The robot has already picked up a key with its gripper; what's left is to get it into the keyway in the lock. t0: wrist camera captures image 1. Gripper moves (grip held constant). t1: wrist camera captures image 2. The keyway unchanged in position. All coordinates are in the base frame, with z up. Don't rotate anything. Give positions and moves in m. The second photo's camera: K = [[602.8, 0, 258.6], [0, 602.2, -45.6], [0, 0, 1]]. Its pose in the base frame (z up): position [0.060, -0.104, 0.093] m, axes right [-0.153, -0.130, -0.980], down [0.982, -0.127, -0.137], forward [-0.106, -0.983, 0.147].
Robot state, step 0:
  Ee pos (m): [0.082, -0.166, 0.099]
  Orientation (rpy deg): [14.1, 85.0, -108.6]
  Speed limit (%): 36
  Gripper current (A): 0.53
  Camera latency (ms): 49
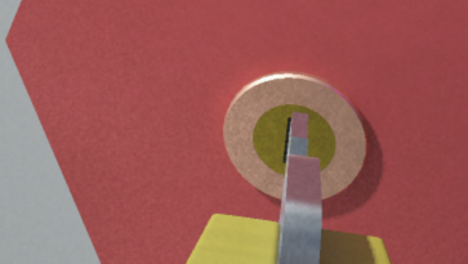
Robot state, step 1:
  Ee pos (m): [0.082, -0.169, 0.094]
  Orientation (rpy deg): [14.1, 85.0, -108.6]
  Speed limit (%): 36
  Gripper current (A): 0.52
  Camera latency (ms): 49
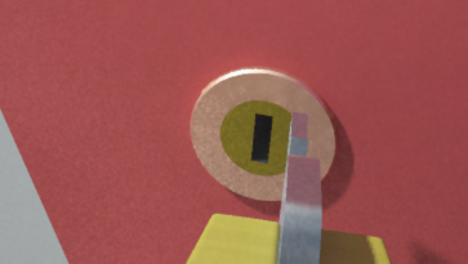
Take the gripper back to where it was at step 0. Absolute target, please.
[0.082, -0.166, 0.099]
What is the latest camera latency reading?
49 ms
